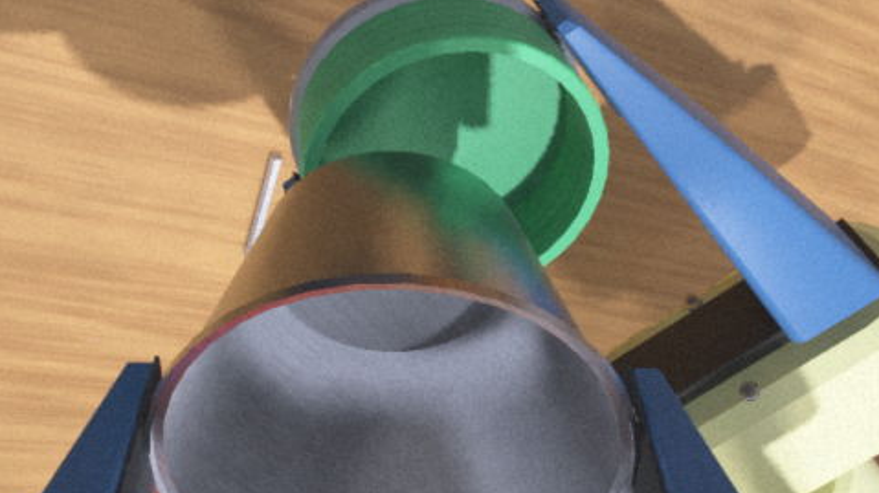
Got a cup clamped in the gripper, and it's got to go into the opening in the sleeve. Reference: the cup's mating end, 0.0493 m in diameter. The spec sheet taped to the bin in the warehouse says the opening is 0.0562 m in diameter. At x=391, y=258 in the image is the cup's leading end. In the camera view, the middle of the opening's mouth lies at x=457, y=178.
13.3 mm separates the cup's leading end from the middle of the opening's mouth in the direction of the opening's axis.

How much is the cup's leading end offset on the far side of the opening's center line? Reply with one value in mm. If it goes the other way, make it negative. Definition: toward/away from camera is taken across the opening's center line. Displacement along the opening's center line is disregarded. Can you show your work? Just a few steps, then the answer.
Leading end at x=391, y=258, opening at x=457, y=178
Gap along the axis ≈ 13.3 mm
Pushed straight in, it lands at x=382, y=217
Its miss has a component of 16.8 px further from the camera
Scale that way ≈ 4.1 px/mm
Offset = 16.8 / 4.1 = 4.1 mm
=> 4.1
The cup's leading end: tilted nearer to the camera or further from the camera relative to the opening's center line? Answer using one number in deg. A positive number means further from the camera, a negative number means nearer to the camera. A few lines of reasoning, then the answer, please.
Leading end at x=391, y=258
30 mm back along its center line: x=390, y=380
If it were straight, that would be at x=416, y=372
The difference has a component of 2.4 px further from the camera
At about 4.59 px/mm, that's 2.4 / 4.59 = 0.5 mm
Its tail end leans asin(0.5 / 30) = 1° that way, so its leading end points nearer to the camera
=> -1
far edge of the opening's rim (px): x=485, y=283
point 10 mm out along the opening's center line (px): x=467, y=206
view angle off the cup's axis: 41°
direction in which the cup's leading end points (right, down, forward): [0.03, -0.49, 0.87]
